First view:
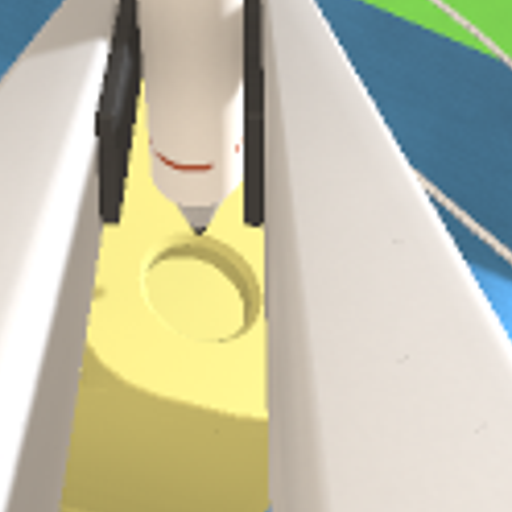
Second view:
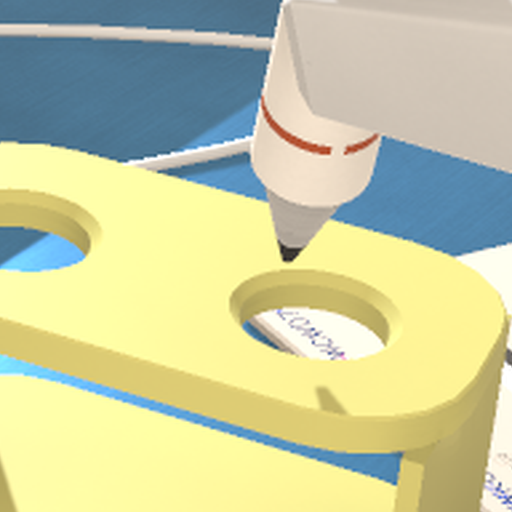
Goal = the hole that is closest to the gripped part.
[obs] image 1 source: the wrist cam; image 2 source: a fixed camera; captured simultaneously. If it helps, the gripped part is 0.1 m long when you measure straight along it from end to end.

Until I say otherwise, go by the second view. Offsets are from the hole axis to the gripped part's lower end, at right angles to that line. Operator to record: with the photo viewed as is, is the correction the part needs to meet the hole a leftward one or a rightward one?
Rightward

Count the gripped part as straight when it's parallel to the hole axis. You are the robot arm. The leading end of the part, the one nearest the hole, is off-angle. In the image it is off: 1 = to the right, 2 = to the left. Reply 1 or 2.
2

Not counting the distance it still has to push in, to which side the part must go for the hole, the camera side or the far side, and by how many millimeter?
To the far side, 2.3 mm.

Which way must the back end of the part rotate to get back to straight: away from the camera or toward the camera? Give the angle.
Away from the camera, 20°
